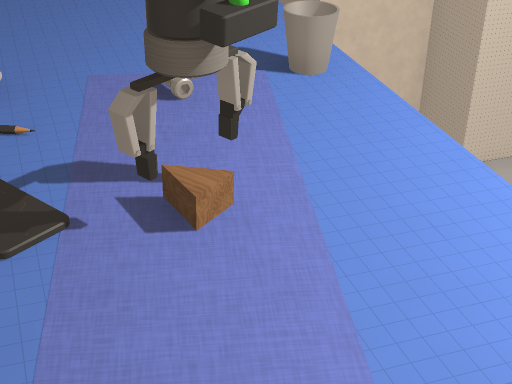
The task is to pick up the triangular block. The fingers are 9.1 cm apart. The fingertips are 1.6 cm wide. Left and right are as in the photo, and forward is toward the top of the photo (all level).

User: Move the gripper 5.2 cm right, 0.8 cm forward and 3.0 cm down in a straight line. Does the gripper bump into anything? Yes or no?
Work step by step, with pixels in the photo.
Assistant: Path of the gripper's tip: (189, 155) to (248, 181)
Height above the table: 4.5 cm to 1.4 cm
After 2.7 cm, a finger hits the triangular block at (185, 186).
Answer: Yes
